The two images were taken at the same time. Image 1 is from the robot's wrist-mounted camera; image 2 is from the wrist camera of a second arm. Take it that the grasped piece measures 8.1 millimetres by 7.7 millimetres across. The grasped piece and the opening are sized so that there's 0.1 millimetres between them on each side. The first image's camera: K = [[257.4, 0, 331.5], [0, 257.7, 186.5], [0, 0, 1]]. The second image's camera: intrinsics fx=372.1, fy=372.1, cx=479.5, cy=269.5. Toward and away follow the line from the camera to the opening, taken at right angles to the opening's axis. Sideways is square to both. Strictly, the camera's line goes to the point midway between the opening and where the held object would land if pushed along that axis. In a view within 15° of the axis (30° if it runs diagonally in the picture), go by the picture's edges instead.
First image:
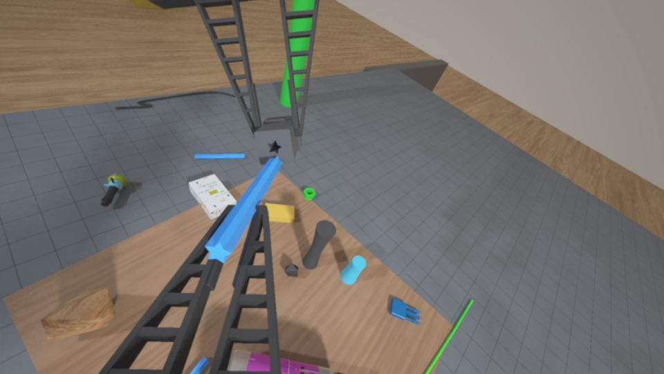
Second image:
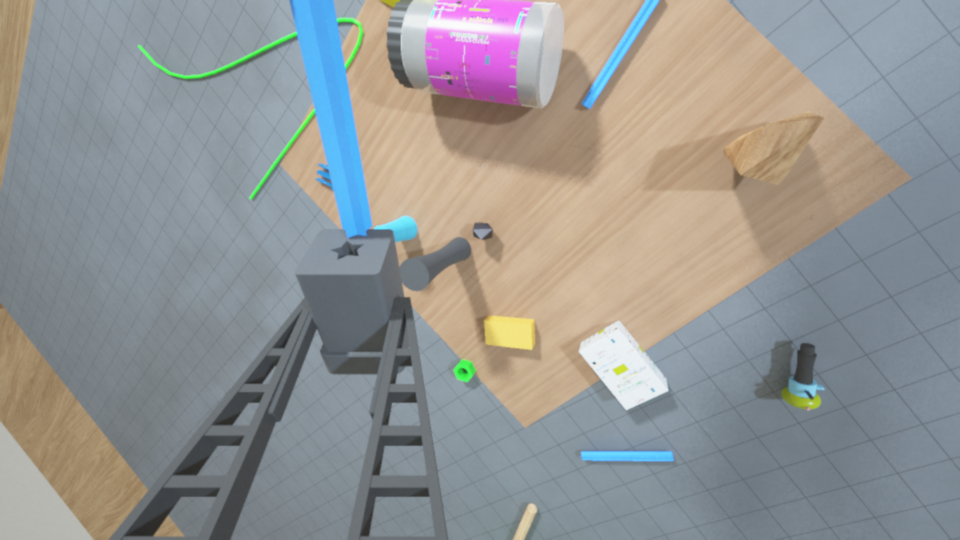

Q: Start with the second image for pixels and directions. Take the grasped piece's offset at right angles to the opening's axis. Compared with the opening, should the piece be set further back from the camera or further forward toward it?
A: Further forward
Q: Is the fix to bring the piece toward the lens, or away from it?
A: Toward the lens, 7.9 mm.
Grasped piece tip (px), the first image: (276, 161)
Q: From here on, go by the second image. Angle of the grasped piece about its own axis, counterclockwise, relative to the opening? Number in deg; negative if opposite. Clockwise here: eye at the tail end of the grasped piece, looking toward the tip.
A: -5.4
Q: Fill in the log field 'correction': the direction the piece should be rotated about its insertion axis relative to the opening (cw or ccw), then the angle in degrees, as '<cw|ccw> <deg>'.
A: ccw 5.4
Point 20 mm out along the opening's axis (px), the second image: (327, 177)
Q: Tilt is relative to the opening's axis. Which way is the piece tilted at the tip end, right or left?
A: Left
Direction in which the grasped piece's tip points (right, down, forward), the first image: [0.02, -0.42, 0.91]
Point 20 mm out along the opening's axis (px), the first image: (267, 158)
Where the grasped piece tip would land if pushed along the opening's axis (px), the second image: (357, 231)
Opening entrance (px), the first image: (274, 147)
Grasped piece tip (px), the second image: (357, 230)
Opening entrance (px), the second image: (347, 249)
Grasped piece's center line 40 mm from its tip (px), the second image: (324, 68)
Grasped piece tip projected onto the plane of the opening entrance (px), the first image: (276, 161)
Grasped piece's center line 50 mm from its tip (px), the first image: (250, 201)
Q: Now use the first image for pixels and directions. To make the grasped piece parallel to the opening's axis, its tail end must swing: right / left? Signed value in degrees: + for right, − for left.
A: 1.4
